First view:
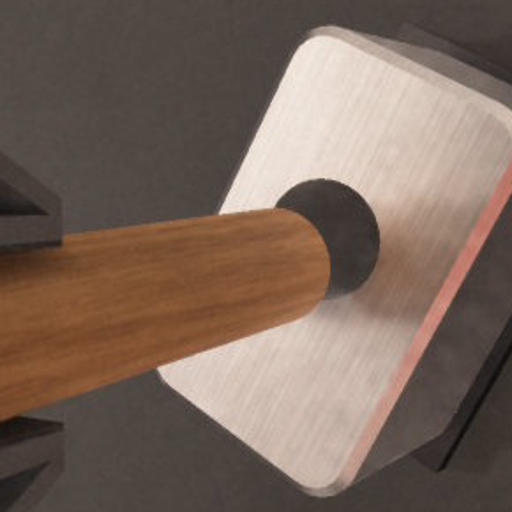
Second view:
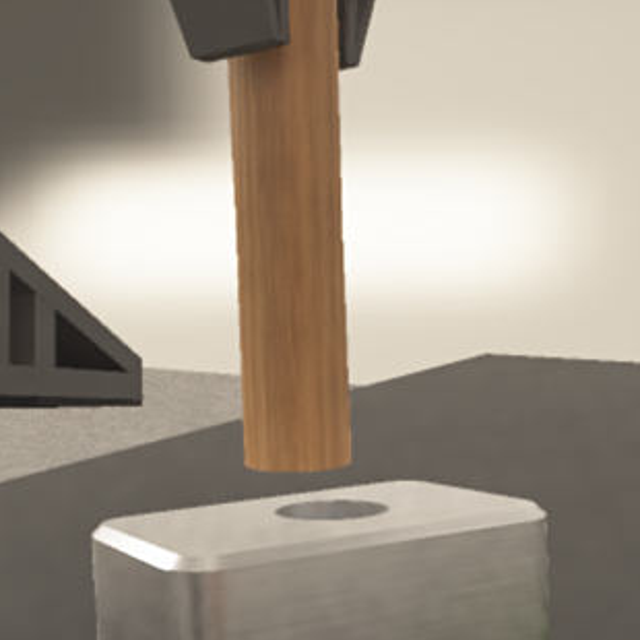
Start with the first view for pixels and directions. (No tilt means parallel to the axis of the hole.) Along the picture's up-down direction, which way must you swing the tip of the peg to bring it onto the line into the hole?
Downward
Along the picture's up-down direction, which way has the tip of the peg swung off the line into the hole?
Upward
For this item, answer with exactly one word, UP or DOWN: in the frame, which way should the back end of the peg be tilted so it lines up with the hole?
UP
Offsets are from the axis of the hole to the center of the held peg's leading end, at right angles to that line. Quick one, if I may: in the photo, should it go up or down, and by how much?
Up, 2.8 mm
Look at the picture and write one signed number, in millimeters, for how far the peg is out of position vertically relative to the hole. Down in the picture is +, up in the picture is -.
+2.8 mm
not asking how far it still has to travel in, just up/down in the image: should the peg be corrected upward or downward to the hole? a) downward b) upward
b
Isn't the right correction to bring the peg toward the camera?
Yes
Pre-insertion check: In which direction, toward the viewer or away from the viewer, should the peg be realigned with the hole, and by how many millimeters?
Toward the viewer, 4.1 mm
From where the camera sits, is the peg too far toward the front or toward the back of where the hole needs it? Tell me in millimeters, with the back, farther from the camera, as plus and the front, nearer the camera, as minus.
+4.1 mm
